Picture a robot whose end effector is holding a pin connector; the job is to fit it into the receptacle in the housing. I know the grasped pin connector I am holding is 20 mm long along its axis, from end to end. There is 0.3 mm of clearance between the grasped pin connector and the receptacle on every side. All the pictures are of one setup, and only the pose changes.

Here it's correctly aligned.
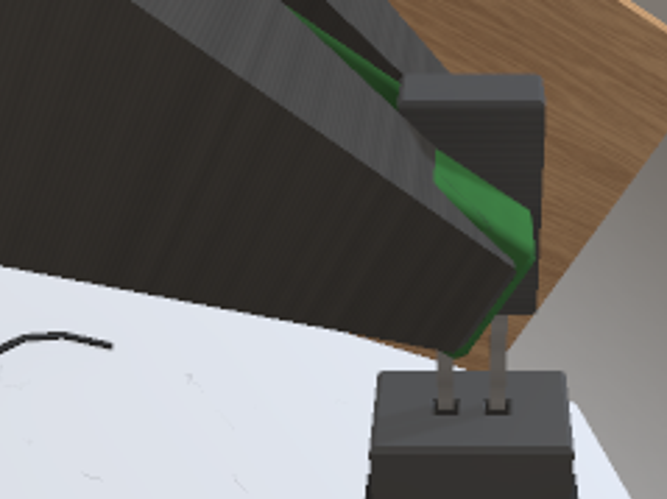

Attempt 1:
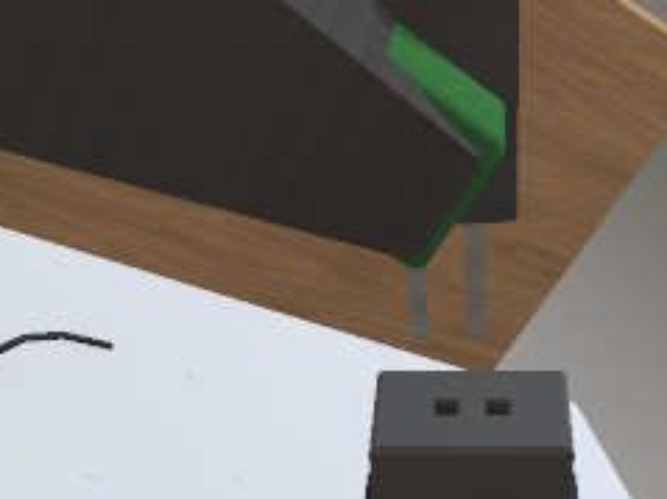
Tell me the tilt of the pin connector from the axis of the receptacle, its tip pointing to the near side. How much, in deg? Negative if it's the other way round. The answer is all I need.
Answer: 0
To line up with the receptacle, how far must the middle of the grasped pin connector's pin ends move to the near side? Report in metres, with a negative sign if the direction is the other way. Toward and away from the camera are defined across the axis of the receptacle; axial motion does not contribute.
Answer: -0.003
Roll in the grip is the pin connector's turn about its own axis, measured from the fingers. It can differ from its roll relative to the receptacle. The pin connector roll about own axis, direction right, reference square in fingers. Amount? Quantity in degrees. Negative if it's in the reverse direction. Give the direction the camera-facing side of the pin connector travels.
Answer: 6
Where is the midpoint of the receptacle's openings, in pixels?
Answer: (471, 406)
